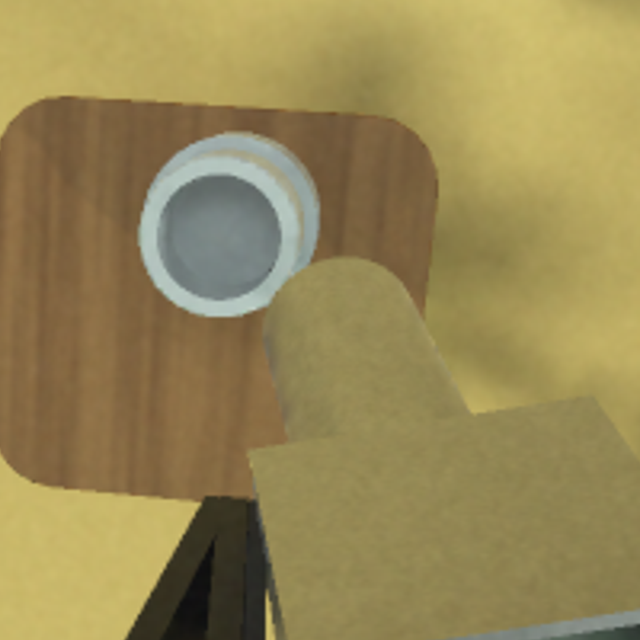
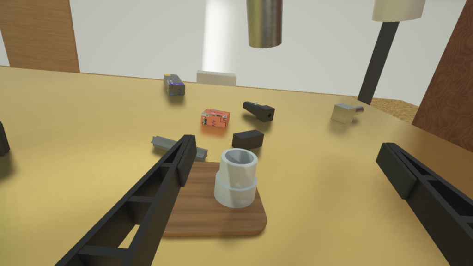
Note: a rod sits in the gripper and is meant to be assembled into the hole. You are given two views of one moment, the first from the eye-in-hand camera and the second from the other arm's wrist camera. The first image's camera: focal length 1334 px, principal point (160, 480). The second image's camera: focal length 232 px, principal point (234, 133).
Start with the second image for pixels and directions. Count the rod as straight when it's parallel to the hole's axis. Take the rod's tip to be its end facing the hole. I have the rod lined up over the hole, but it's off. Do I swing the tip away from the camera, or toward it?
Toward the camera.

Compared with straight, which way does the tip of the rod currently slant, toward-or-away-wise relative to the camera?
Away from the camera

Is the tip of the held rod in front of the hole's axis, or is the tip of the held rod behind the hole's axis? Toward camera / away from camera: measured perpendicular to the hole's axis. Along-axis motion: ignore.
in front

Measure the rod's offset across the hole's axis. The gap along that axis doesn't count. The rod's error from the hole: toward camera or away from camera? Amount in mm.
Toward camera, 17.9 mm.

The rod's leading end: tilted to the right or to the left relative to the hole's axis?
right
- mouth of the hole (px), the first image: (218, 237)
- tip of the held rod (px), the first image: (338, 329)
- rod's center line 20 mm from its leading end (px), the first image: (378, 431)
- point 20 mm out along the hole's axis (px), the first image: (202, 255)
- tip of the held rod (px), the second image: (265, 43)
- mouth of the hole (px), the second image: (239, 156)
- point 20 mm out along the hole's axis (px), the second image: (243, 127)
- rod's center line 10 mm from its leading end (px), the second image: (264, 18)
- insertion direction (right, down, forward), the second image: [-0.11, 0.91, 0.40]
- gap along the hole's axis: 6.73 cm
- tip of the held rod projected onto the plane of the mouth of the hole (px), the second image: (245, 173)
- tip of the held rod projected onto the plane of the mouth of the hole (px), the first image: (348, 244)
